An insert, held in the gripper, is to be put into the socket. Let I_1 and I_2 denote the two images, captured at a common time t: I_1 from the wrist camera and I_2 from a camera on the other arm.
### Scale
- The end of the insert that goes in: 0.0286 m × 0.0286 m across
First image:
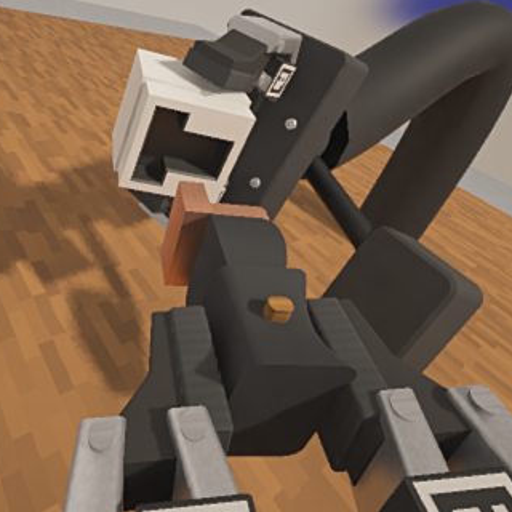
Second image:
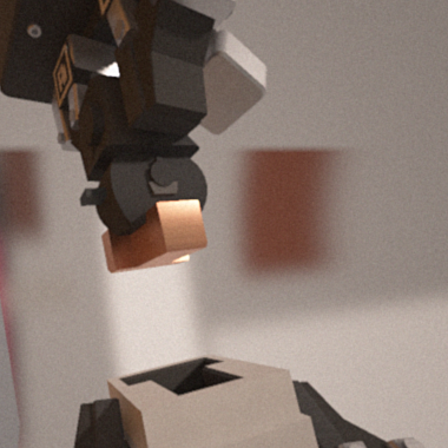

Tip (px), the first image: (213, 219)
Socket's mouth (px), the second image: (183, 375)
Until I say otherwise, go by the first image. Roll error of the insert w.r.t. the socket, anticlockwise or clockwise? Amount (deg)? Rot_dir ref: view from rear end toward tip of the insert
Anticlockwise, 7°
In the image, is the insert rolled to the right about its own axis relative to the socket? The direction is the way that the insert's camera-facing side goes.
No
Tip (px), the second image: (164, 260)
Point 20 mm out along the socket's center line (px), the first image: (194, 185)
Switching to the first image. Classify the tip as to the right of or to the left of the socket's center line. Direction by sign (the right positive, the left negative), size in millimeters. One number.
2.3
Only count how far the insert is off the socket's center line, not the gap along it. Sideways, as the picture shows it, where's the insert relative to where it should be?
Too far right
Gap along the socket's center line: 36.4 mm
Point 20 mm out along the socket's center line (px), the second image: (170, 311)
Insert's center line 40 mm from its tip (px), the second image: (139, 145)
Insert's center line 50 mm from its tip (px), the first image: (266, 386)
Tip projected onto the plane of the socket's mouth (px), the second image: (188, 376)
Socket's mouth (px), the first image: (185, 153)
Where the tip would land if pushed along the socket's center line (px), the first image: (191, 154)
